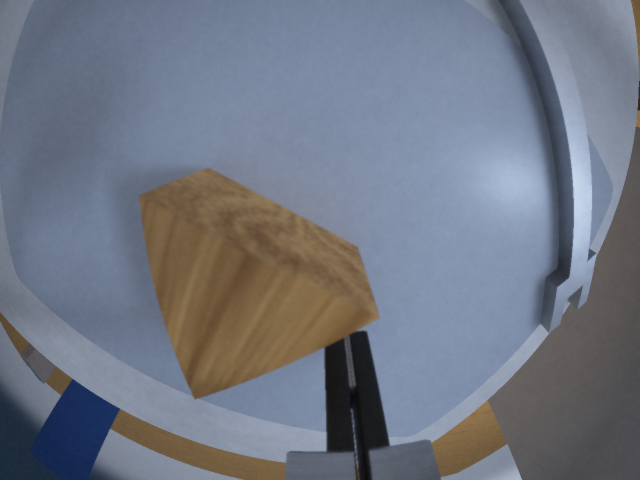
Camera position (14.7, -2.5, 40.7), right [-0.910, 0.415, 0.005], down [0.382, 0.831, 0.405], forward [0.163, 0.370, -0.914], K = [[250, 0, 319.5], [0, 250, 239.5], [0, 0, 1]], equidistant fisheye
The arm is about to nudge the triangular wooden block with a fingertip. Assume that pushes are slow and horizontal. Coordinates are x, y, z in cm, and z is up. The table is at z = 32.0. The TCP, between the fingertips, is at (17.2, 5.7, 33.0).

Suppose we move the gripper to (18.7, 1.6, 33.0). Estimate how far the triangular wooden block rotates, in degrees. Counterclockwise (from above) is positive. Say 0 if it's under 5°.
0
